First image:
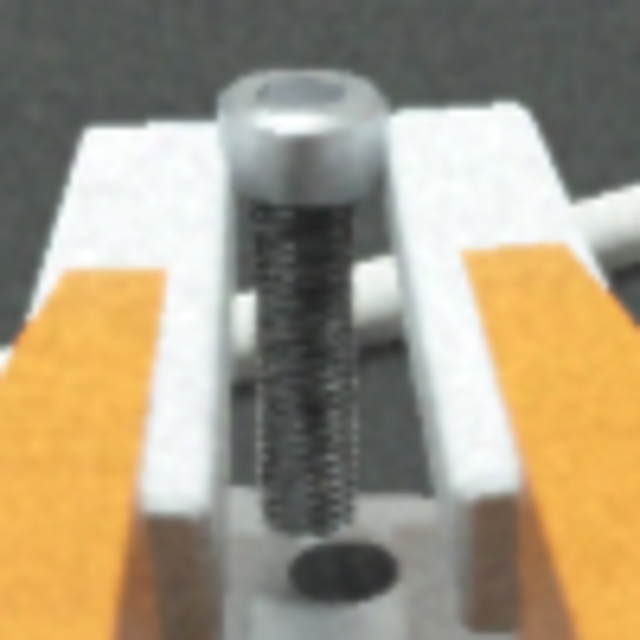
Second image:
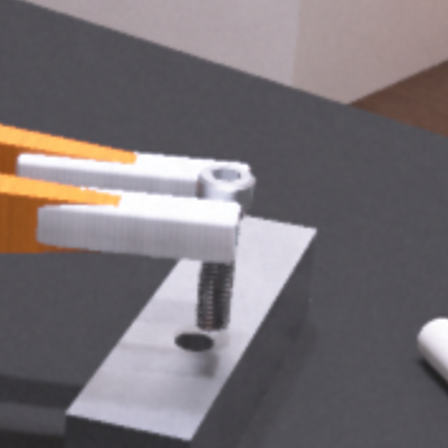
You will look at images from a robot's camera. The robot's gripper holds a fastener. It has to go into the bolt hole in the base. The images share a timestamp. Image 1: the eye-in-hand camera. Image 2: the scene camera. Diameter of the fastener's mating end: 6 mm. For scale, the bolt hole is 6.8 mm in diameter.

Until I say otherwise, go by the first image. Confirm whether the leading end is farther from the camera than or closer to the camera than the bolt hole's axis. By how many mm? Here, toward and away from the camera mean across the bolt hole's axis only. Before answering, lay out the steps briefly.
The first image: leading end at (307, 516), bolt hole at (345, 571)
The second image: leading end at (211, 324), bolt hole at (194, 341)
Let g be the gap along the axis, d the offset away from the first image's camera, and s the offset to the right in the first image
s ≈ -2.1 mm
In the first image it looks 3.5 mm out along the axis: 0.8 g + 0.6 d + 0.01 s = 3.5
In the second image it looks 2.7 mm across the axis (right is positive): 1.0 d - 0.08 s = 2.7
Solving: g = 2.5 mm, d = 2.5 mm
So: 2.5 mm farther
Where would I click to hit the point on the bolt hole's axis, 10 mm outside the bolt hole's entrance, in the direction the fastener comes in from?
(338, 434)
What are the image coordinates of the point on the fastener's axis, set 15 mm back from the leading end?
(304, 301)
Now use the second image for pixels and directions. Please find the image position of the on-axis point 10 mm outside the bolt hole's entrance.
(198, 288)
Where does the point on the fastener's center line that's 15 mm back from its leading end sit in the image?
(219, 245)
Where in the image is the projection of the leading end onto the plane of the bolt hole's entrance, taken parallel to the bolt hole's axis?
(210, 337)
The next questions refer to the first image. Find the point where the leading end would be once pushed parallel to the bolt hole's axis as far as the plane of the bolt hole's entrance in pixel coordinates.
(309, 548)
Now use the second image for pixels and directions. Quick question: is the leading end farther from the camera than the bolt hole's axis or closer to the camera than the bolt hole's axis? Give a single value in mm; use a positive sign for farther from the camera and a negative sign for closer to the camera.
1.9
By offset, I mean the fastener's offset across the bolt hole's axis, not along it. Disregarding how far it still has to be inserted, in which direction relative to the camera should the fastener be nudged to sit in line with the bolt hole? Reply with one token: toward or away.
toward
